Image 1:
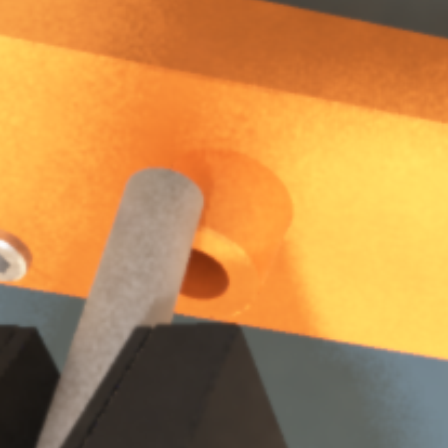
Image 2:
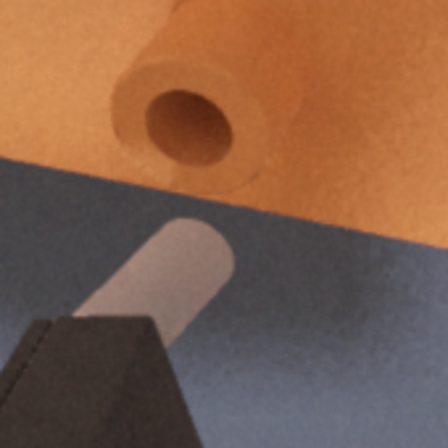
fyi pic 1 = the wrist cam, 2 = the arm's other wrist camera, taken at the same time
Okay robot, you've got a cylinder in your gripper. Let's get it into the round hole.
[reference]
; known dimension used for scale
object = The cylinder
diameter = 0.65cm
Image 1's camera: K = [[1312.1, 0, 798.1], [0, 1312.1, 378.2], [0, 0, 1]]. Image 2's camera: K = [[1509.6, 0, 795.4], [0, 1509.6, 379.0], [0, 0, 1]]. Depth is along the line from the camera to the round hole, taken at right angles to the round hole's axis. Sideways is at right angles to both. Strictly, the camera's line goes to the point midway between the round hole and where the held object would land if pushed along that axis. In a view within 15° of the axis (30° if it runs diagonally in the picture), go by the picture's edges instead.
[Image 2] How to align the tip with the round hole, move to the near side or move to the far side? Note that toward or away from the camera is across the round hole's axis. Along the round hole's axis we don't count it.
Near side
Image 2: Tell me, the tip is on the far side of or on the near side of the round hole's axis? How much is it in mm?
9.2 mm to the far side
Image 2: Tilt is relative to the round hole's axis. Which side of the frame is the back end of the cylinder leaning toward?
Left
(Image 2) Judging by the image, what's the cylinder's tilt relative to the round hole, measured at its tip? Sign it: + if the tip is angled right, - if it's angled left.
7°
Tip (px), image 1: [165, 195]
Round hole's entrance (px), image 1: [192, 273]
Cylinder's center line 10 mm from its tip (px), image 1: [141, 270]
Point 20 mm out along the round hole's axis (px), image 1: [116, 425]
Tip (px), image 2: [195, 253]
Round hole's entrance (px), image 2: [188, 129]
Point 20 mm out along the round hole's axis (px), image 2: [91, 265]
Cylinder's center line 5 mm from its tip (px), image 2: [166, 283]
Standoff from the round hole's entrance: 1.5 mm
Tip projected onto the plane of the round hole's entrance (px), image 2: [201, 244]
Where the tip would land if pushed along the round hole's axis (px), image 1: [170, 185]
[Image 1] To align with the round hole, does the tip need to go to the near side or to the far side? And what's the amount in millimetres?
9.4 mm to the far side
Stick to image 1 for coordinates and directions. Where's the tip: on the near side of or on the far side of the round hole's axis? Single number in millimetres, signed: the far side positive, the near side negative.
-9.4
